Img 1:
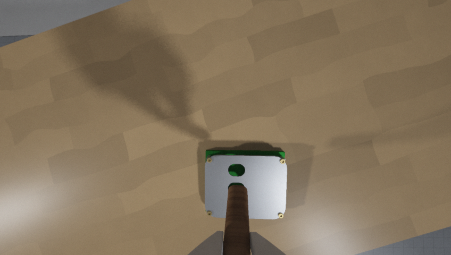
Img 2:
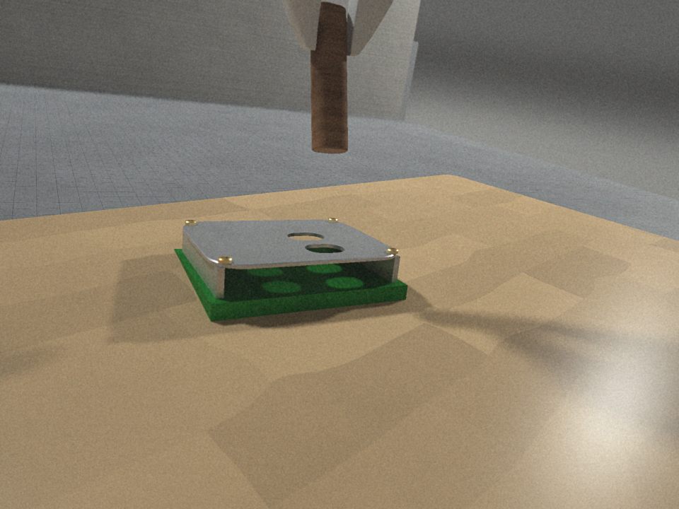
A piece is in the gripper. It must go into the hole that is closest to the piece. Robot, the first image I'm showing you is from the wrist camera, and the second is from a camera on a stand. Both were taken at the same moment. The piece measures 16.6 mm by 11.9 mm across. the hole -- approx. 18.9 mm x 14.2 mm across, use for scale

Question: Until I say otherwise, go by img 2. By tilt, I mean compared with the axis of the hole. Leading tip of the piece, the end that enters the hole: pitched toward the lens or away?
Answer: Toward the lens
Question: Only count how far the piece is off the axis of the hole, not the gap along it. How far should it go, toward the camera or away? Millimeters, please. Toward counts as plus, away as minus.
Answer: +3.1 mm
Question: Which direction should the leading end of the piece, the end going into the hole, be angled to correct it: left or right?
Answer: left
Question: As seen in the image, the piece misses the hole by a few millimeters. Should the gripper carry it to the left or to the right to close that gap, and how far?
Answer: To the right, 1.8 mm
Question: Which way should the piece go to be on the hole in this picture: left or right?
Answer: right
